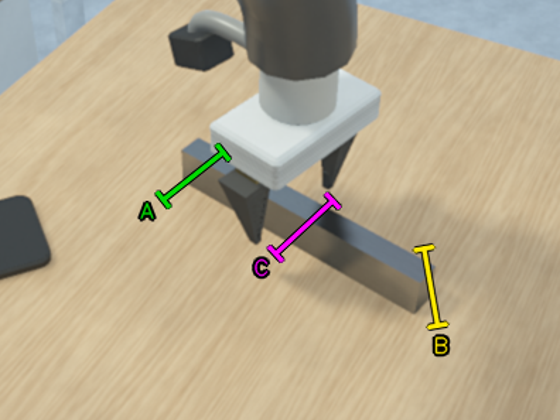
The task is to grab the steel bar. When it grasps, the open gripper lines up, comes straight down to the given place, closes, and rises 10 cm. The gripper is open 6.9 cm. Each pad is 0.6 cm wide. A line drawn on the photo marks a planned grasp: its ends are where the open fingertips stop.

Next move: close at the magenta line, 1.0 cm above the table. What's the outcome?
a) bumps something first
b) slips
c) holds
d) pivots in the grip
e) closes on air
c
